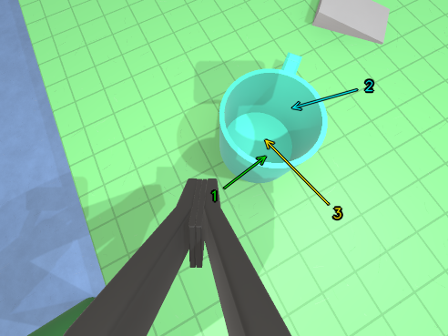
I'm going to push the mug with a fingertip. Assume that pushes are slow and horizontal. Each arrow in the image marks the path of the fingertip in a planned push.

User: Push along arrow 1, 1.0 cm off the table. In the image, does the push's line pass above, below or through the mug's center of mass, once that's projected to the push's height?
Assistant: Below it

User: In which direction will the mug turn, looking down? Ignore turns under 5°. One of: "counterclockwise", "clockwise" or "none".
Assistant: counterclockwise
